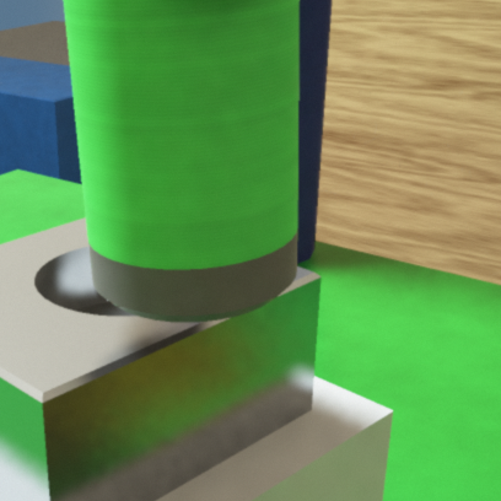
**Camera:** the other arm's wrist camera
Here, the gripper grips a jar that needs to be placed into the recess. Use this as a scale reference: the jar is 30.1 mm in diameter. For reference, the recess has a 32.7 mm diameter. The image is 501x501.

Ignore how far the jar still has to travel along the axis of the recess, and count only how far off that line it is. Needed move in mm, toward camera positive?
-20.7 mm
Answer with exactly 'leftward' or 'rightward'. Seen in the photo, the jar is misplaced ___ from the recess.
rightward
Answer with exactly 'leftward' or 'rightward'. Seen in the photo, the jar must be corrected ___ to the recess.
leftward
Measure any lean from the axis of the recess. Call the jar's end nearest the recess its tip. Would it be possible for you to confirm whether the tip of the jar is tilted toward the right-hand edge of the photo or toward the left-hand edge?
It is tilted toward the right-hand edge.
